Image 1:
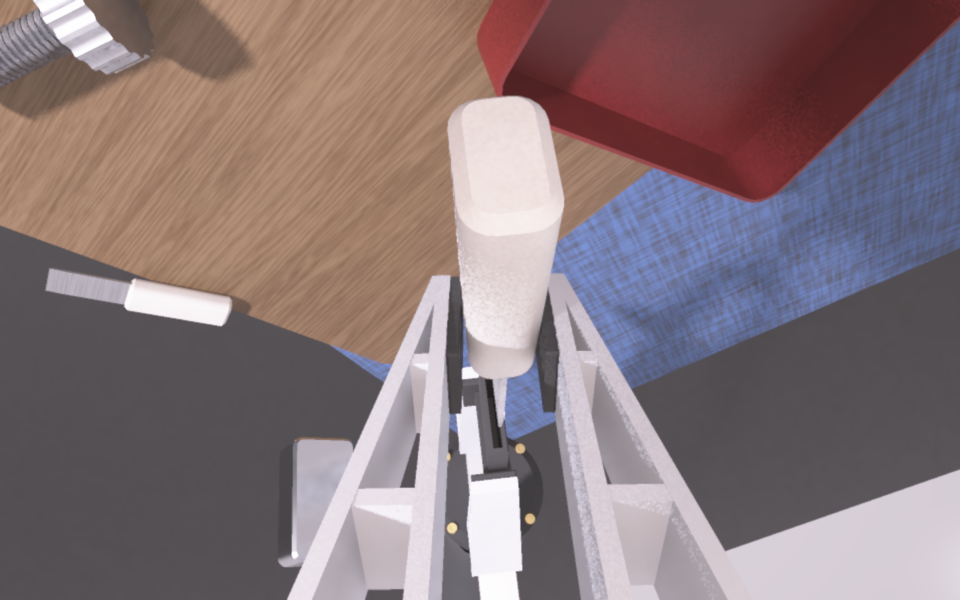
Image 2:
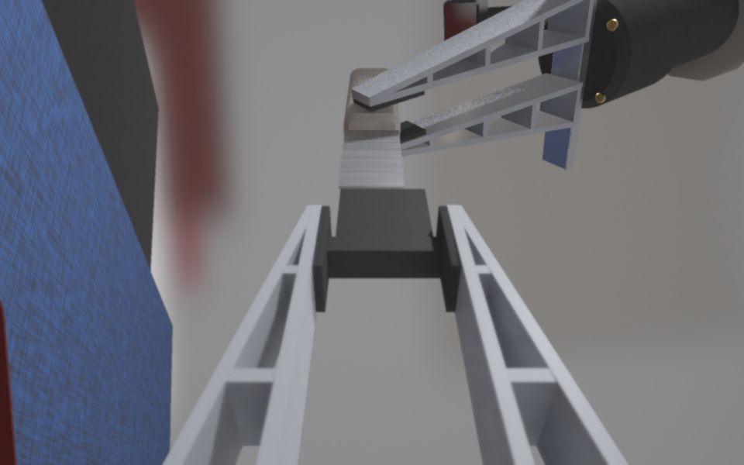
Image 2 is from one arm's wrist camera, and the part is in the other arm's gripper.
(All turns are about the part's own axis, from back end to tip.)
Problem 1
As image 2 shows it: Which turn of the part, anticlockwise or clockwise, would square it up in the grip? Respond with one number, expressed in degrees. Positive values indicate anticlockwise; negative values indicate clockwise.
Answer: 5.6
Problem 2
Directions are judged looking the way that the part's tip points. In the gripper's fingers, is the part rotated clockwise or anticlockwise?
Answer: Anticlockwise
